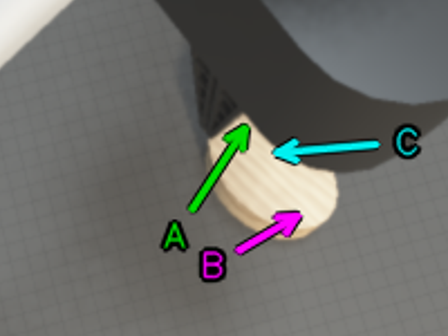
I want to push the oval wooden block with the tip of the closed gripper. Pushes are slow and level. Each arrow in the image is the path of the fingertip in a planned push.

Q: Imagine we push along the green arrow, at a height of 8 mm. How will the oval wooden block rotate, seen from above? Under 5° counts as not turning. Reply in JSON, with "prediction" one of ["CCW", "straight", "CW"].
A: {"prediction": "CW"}
